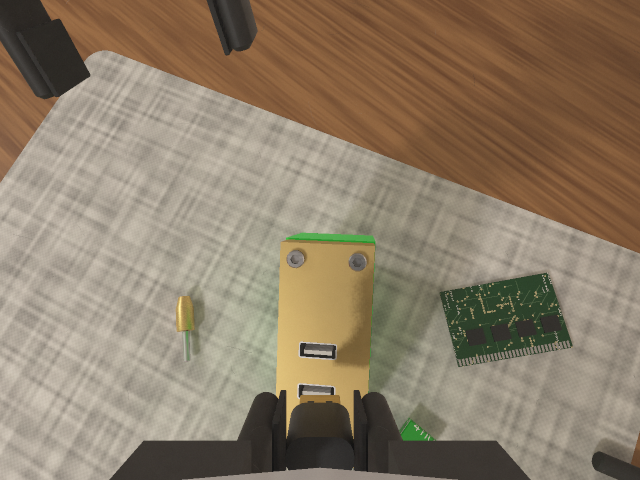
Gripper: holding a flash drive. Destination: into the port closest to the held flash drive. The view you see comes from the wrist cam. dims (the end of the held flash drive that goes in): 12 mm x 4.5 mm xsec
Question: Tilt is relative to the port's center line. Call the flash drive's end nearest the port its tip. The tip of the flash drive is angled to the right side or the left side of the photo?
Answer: It is angled to the left side.
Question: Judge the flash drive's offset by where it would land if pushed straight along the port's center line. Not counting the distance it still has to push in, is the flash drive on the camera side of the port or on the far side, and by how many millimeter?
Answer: On the camera side, 5 mm.
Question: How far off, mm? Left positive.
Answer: -2 mm
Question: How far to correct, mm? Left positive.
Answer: 2 mm
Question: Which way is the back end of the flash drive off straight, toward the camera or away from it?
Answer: Toward the camera, by 5°.
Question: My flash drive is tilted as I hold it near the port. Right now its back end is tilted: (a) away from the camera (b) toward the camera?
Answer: b
